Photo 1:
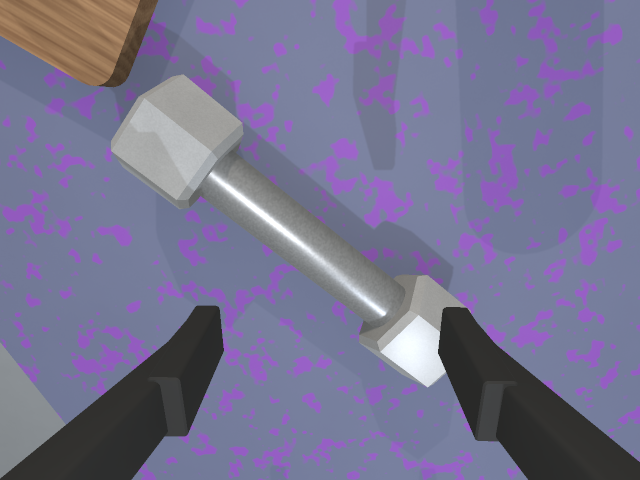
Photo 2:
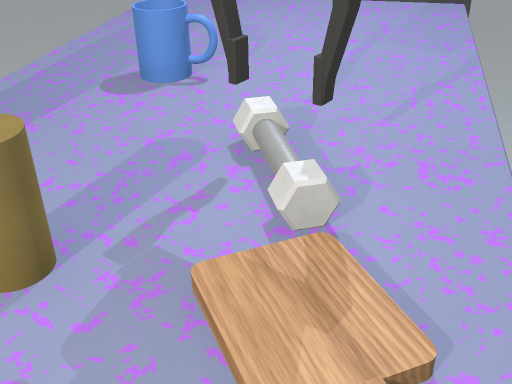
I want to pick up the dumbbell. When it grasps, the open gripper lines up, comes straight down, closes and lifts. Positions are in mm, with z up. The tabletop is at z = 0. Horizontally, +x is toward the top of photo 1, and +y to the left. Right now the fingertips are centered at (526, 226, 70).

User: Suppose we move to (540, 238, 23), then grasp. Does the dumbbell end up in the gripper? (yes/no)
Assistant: no
